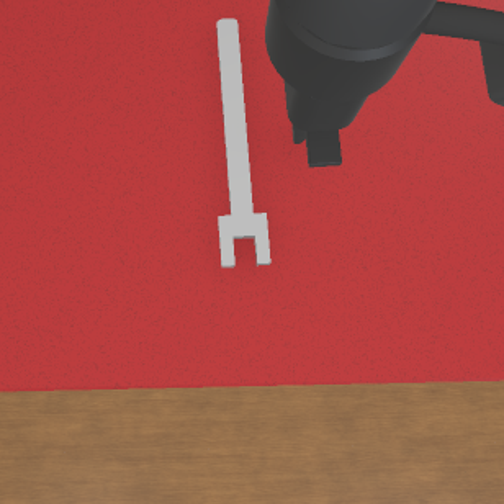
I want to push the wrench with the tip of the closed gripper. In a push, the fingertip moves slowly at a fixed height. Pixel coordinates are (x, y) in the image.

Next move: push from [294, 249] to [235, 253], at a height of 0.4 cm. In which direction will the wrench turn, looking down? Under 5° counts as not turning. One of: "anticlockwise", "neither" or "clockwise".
clockwise
